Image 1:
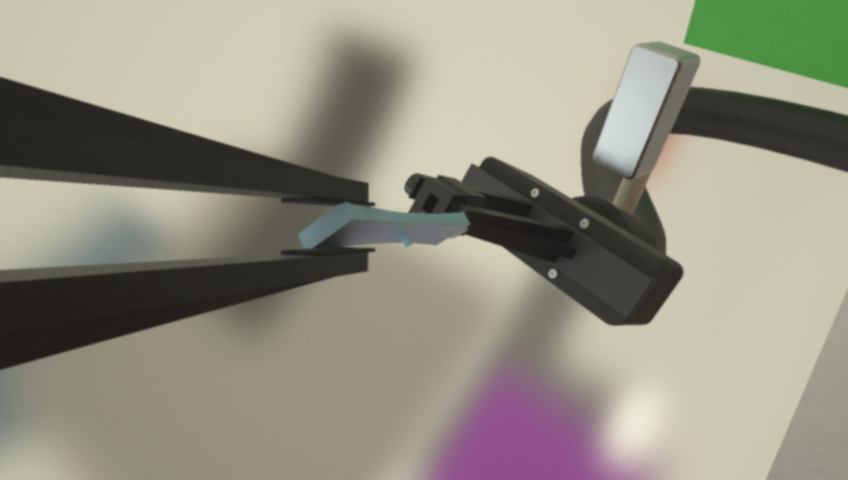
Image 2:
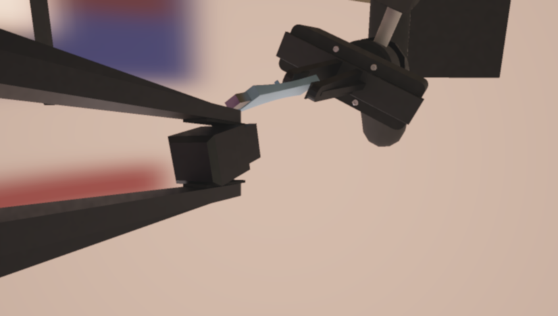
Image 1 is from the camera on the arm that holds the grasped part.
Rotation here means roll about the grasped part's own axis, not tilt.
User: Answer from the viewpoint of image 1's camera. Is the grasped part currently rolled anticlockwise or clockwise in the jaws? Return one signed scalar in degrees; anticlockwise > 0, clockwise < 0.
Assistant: 31.0
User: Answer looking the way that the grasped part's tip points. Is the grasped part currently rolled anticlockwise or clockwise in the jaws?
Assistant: Anticlockwise
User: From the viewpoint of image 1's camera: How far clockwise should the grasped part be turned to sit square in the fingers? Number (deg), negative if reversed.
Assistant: 31.0
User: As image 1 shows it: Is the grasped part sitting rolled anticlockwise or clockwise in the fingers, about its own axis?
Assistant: Anticlockwise
